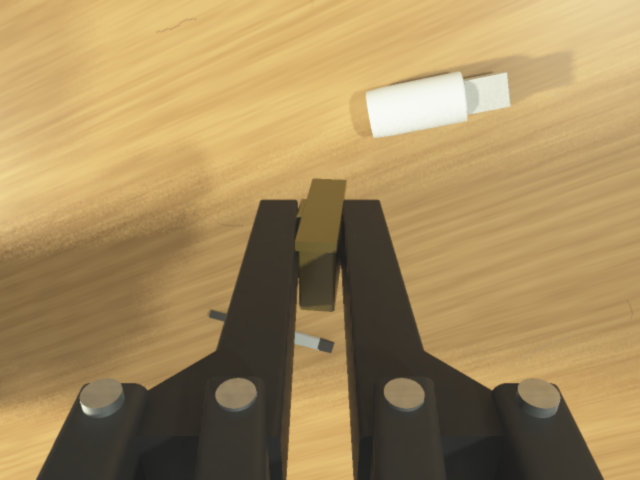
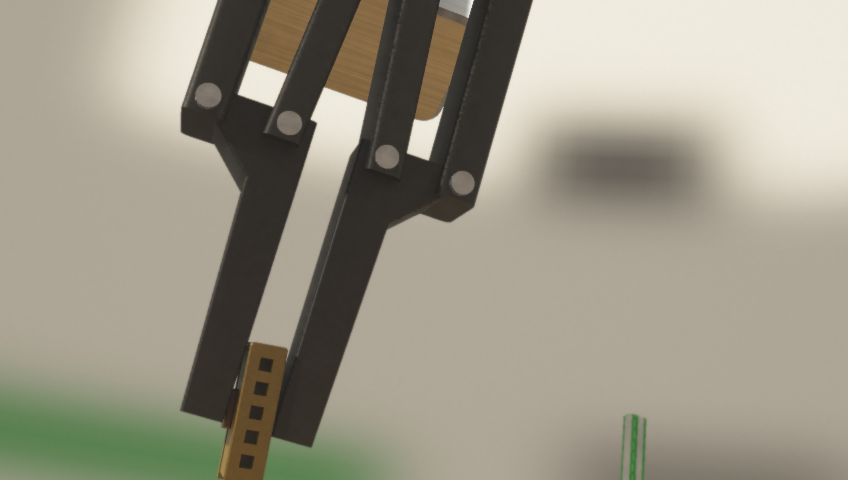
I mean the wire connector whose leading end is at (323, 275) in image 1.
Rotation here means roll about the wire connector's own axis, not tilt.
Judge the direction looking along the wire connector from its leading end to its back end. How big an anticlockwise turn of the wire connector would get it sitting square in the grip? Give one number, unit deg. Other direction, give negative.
-6.1

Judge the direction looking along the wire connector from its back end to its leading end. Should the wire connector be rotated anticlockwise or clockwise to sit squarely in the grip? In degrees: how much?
Anticlockwise, 6.1°

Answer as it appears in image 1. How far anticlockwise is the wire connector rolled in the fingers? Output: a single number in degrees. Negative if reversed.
-6.1
